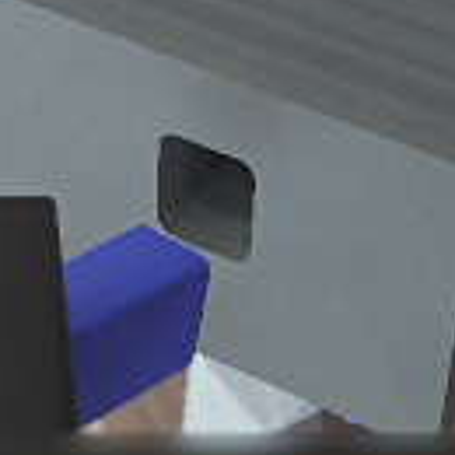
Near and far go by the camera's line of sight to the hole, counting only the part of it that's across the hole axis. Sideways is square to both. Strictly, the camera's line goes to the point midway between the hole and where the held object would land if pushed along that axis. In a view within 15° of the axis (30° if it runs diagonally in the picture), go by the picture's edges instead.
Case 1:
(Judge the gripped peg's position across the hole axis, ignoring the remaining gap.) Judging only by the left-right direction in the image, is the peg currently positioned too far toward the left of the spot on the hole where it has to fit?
No
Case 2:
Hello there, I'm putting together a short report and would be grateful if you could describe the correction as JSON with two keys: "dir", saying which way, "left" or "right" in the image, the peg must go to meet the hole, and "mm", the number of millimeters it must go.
{"dir": "left", "mm": 1.8}
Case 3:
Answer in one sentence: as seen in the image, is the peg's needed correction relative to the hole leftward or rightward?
Its needed correction is leftward.
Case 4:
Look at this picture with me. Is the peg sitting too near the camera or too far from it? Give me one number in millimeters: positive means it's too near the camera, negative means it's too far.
+3.8 mm
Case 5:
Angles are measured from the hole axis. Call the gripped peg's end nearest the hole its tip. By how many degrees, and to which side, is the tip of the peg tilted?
15° to the right
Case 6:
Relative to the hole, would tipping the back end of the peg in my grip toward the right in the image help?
Yes
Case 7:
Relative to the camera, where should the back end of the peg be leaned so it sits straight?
Away from the camera
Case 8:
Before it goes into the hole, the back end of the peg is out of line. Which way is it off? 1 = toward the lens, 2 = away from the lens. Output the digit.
1
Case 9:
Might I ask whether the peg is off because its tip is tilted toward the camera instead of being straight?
No
